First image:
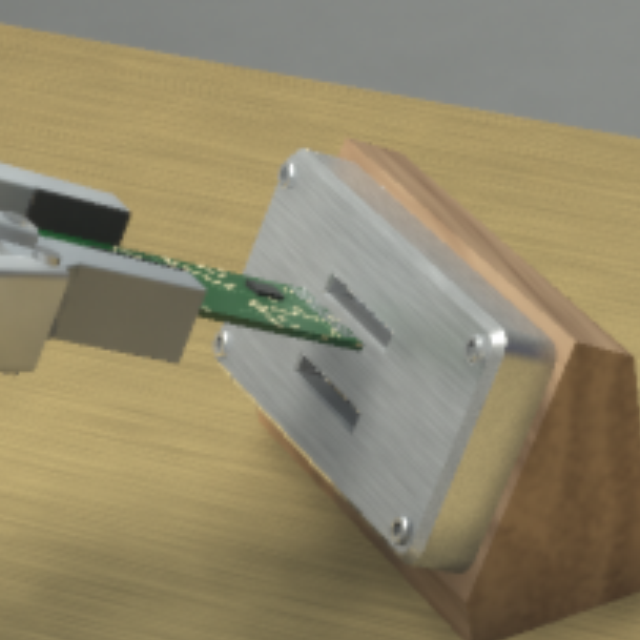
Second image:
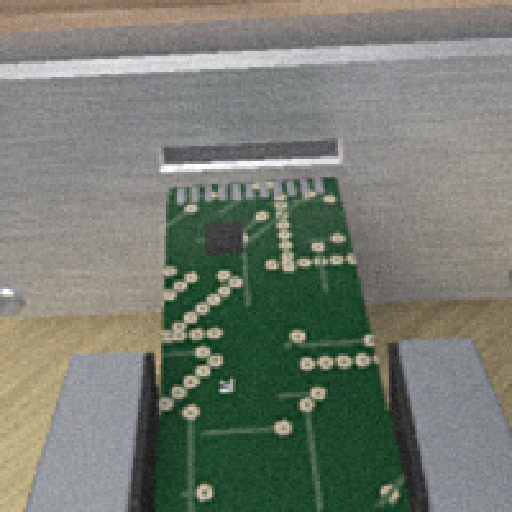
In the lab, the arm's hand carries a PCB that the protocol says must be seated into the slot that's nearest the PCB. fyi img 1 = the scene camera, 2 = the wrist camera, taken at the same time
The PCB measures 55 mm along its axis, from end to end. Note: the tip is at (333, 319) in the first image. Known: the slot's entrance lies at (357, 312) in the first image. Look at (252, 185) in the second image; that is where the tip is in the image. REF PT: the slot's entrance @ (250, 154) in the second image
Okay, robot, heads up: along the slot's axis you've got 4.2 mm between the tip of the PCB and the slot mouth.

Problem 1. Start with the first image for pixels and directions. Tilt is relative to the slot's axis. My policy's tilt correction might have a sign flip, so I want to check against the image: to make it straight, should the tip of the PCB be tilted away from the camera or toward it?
The tip should be tilted toward the camera.
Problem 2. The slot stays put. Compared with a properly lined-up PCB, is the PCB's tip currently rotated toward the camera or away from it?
The tip is rotated 2° away from the camera.
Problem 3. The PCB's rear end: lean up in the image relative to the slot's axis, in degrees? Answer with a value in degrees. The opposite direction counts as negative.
-1
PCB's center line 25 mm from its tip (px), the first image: (213, 293)
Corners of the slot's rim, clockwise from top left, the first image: (331, 276), (390, 333), (384, 348), (325, 291)
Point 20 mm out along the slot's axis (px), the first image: (261, 288)
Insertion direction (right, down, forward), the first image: [0.73, 0.14, 0.67]
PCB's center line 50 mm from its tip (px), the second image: (279, 488)
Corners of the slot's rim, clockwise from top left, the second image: (162, 150), (337, 141), (338, 159), (163, 167)
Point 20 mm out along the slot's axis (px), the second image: (252, 242)
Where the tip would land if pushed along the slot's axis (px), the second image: (251, 169)
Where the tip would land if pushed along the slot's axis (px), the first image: (352, 324)
